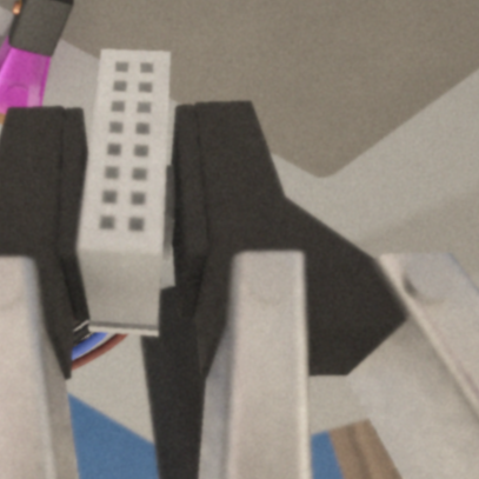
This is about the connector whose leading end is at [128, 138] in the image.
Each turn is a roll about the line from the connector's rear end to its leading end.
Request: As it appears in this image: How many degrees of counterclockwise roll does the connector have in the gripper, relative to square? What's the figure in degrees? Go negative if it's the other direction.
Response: -5

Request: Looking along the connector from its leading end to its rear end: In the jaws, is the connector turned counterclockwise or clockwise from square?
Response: Clockwise
